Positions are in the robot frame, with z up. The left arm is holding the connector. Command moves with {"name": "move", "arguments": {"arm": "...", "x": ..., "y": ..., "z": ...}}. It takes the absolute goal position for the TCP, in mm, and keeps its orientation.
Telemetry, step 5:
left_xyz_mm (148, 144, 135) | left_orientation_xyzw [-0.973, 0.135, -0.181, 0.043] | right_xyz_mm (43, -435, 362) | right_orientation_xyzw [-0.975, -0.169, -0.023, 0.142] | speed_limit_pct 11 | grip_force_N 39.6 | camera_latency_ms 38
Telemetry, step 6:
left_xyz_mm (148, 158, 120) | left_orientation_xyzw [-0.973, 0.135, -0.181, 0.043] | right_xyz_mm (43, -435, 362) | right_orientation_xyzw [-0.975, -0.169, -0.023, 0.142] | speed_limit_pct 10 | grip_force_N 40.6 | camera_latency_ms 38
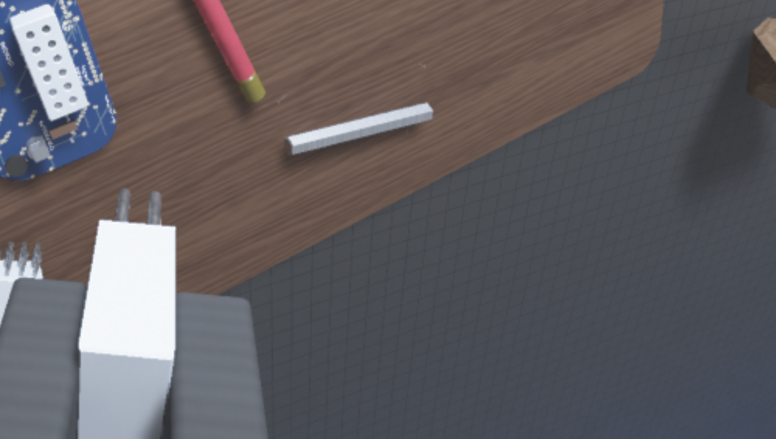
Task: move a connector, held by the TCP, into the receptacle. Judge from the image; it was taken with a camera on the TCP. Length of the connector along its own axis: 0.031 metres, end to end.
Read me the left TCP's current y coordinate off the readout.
158

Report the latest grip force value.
40.6 N

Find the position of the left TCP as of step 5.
(148, 144, 135)
